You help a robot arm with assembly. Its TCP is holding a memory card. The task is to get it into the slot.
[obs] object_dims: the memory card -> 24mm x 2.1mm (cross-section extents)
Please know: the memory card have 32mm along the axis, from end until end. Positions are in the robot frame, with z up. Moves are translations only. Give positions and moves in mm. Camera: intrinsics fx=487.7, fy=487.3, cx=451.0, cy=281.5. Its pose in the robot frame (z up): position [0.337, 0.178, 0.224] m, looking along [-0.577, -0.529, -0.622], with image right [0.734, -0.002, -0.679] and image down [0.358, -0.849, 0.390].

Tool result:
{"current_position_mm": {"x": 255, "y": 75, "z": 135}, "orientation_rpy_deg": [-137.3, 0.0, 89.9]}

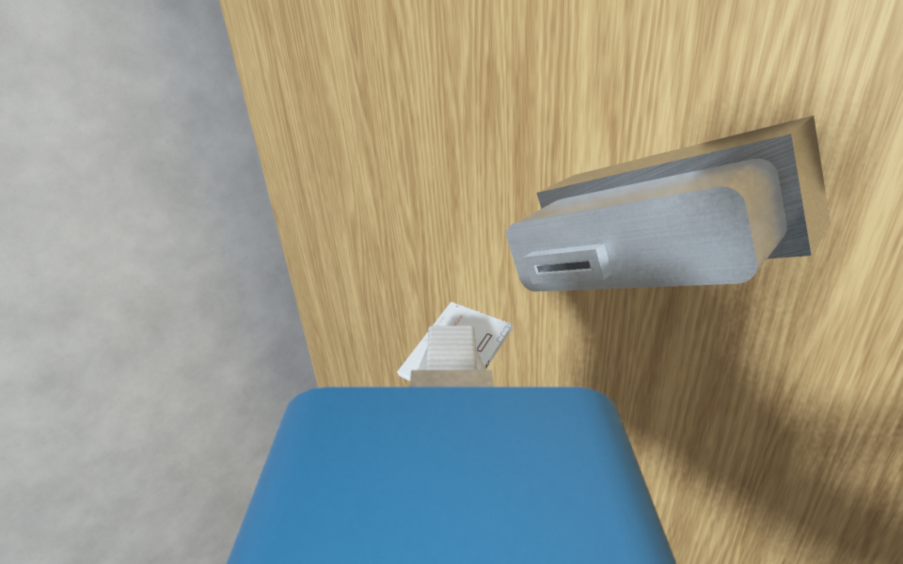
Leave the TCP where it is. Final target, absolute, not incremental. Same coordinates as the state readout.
{"x": 255, "y": 75, "z": 135}
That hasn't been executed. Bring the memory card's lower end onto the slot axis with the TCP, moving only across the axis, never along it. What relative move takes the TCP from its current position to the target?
{"x": 3, "y": 0, "z": 0}
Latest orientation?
[-137.3, 0.0, 89.9]
